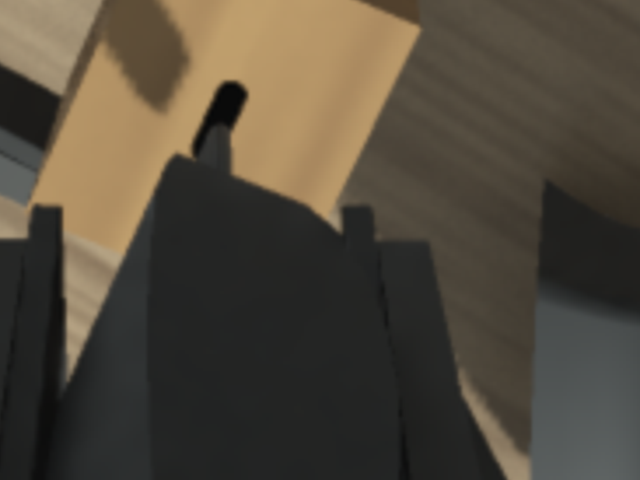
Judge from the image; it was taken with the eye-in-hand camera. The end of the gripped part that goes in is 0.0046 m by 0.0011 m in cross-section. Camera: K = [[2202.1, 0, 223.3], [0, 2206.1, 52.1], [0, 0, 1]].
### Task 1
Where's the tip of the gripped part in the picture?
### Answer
(207, 157)
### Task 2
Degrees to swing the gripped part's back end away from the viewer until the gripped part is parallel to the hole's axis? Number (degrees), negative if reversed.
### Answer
1
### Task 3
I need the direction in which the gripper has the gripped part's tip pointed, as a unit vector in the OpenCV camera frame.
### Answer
[-0.01, -0.32, 0.95]
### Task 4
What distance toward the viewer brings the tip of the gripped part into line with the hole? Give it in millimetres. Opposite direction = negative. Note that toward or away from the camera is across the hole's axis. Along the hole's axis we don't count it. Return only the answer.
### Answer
1.1
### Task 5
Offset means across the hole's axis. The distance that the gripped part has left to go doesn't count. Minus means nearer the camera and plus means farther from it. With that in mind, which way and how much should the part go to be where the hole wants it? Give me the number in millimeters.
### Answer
-1.1 mm
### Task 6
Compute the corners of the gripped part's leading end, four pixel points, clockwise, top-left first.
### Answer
(213, 124), (229, 130), (201, 190), (185, 184)
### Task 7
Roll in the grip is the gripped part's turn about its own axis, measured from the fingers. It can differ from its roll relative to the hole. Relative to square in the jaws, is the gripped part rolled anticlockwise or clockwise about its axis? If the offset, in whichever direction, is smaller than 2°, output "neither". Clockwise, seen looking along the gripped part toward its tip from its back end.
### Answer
Clockwise
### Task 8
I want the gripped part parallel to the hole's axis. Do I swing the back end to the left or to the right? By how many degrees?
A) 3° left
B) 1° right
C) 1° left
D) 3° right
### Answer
A
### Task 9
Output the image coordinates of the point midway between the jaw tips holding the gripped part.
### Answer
(201, 288)
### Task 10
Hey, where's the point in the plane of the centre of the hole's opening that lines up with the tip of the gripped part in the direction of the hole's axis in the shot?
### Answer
(209, 140)
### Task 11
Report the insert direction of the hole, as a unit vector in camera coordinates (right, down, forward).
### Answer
[0.05, -0.33, 0.94]
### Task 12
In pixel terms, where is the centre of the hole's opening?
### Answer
(218, 122)
